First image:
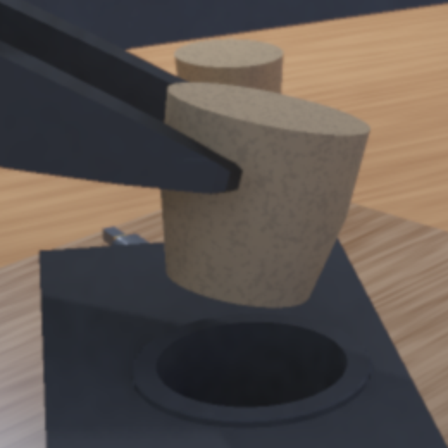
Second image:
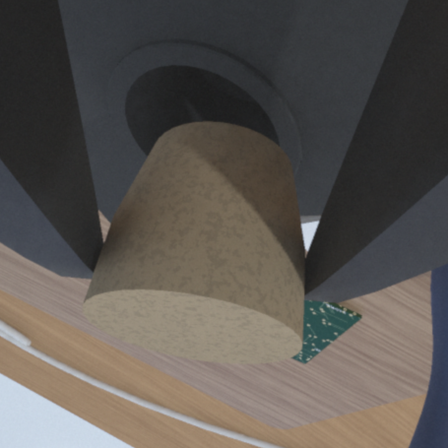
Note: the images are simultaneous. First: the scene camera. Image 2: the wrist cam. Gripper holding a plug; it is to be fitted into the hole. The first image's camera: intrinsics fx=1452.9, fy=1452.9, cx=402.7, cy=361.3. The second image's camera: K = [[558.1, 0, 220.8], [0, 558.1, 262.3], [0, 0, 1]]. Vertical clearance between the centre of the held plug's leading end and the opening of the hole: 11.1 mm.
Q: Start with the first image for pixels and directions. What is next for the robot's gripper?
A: Swing the plug's rear end 12° to the left and 7° nearer to the camera, pivoting on its leading end. Move the plug 2 mm to the right and 10 mm nearer to the camera. Then slide it straight in.
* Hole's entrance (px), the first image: x=252, y=362
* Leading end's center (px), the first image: x=238, y=282
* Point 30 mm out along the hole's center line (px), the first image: x=247, y=202
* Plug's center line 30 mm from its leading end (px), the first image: x=268, y=118
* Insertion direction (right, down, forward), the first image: [-0.02, 0.89, 0.45]
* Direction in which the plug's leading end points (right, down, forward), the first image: [-0.21, 0.93, 0.31]
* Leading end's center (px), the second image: x=222, y=167
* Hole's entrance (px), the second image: x=200, y=136
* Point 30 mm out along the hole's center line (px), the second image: x=140, y=250
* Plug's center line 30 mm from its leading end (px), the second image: x=193, y=321
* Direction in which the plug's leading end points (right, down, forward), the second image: [0.15, -0.90, 0.40]
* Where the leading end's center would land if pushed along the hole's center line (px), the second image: x=241, y=127
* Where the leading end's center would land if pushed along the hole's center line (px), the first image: x=240, y=338
